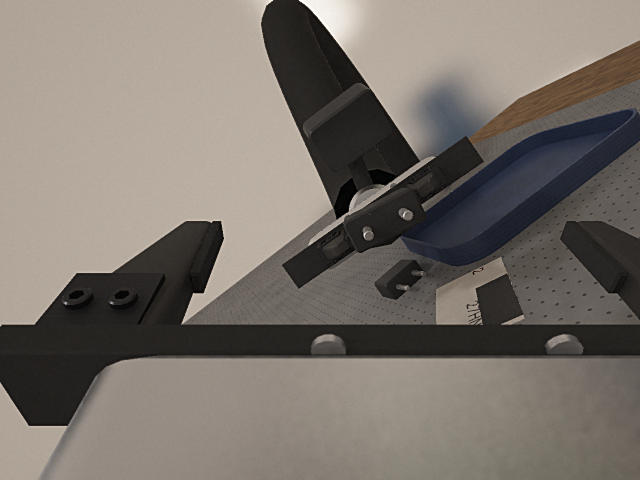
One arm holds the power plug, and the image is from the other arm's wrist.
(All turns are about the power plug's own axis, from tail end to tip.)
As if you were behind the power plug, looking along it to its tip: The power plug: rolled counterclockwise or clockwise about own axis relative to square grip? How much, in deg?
Counterclockwise, 7.6°
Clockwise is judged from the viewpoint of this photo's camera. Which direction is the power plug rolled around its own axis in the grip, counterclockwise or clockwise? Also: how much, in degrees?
Clockwise, 7.6°
